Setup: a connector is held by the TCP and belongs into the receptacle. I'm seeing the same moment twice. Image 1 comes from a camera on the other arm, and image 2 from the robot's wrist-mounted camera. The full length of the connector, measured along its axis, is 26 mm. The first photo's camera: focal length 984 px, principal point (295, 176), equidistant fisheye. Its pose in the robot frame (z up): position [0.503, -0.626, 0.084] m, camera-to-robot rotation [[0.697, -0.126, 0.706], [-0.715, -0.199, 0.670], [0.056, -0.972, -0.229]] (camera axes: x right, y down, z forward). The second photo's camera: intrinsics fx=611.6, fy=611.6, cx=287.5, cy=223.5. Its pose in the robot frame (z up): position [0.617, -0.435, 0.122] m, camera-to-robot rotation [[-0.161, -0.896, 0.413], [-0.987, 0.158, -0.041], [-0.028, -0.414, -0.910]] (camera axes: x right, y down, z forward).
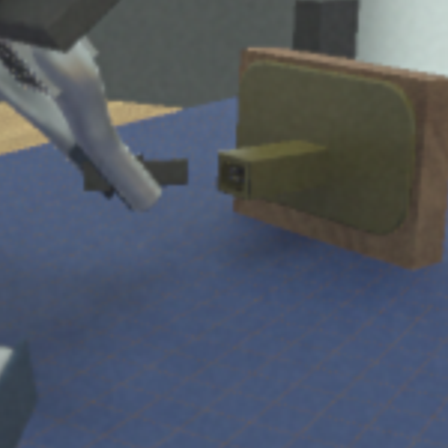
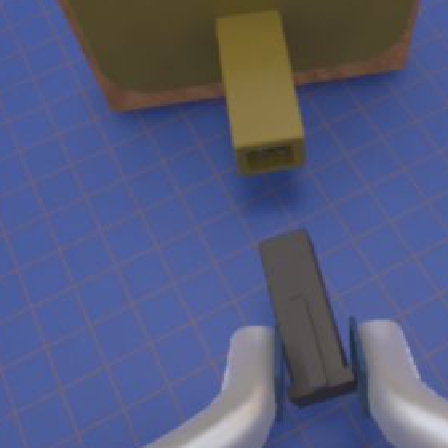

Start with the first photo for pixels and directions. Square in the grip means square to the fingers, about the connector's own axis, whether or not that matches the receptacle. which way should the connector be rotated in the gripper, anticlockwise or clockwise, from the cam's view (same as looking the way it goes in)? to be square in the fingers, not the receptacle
clockwise
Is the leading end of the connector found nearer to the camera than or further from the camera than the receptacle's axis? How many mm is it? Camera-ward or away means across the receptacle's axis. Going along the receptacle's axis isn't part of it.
1 mm nearer
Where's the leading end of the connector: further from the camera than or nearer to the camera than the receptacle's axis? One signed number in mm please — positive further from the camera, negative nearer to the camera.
-1
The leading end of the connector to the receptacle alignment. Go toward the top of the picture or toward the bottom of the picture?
Down
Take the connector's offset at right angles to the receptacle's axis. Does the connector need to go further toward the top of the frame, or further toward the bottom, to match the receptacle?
Further toward the bottom
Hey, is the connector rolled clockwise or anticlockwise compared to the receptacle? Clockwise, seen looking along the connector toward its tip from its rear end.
Anticlockwise
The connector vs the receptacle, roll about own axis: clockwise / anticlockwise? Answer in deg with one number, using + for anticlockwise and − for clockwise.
+12
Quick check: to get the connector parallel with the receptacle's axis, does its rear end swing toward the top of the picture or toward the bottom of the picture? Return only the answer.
Down
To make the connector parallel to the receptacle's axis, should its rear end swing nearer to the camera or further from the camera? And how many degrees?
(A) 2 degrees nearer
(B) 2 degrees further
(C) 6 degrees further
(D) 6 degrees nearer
C
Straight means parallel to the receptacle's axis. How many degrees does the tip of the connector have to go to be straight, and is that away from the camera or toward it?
6°, toward the camera
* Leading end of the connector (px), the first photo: (177, 171)
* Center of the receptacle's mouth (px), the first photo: (232, 176)
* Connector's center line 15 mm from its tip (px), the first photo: (132, 174)
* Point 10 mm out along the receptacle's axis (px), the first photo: (204, 181)
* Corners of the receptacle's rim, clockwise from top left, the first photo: (221, 159), (244, 166), (243, 192), (220, 185)
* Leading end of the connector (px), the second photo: (285, 242)
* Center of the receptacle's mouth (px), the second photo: (271, 158)
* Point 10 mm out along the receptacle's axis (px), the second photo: (279, 205)
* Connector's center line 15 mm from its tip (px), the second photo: (307, 324)
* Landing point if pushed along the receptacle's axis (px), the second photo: (268, 148)
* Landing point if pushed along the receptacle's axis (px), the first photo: (232, 162)
